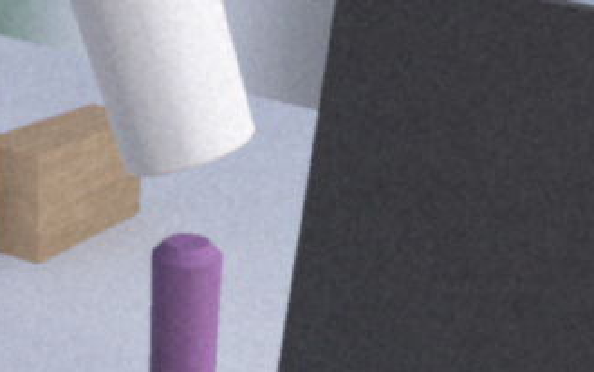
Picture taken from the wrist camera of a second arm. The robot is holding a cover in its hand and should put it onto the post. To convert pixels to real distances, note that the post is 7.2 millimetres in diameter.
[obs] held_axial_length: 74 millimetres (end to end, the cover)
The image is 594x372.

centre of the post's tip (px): (187, 241)
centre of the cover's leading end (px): (189, 151)
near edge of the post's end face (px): (187, 249)
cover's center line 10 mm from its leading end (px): (158, 43)
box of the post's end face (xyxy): [164, 232, 210, 249]
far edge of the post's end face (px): (188, 232)
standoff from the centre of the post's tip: 7.1 mm
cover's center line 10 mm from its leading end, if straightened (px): (194, 39)
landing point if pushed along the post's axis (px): (187, 223)
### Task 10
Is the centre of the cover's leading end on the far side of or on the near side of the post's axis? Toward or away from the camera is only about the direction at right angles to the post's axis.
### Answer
far side
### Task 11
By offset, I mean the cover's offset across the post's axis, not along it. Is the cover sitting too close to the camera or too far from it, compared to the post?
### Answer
Too far
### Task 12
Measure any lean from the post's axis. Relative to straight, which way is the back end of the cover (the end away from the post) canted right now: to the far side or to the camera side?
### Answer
Far side
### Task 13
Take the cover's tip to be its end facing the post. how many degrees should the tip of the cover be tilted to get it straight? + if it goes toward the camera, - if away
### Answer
-2°
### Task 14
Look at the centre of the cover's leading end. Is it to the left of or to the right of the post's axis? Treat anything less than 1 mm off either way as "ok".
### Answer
ok
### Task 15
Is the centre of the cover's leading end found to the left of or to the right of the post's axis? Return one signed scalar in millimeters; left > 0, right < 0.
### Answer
0.2
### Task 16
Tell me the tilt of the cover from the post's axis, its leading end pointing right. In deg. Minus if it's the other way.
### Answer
20
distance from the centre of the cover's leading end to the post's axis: 5.0 mm
